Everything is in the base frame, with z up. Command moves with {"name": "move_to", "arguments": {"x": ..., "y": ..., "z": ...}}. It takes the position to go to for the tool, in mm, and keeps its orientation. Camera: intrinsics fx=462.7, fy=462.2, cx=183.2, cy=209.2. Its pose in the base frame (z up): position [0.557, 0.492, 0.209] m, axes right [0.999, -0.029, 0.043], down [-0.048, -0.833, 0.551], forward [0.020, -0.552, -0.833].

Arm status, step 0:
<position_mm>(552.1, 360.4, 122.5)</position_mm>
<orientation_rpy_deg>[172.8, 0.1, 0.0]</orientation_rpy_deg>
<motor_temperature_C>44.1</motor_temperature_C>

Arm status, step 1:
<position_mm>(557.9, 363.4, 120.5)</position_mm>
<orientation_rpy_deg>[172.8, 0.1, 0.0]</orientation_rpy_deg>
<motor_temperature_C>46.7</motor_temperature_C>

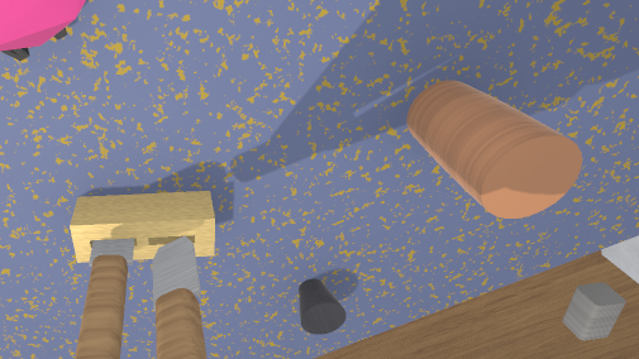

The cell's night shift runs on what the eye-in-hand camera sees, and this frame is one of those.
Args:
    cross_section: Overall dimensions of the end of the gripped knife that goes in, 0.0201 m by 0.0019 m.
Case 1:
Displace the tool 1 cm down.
{"name": "move_to", "arguments": {"x": 557.9, "y": 363.4, "z": 110.5}}
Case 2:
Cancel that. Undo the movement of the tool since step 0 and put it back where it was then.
{"name": "move_to", "arguments": {"x": 552.1, "y": 360.4, "z": 122.5}}
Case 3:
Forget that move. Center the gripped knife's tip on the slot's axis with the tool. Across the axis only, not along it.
{"name": "move_to", "arguments": {"x": 557.5, "y": 355.5, "z": 120.5}}
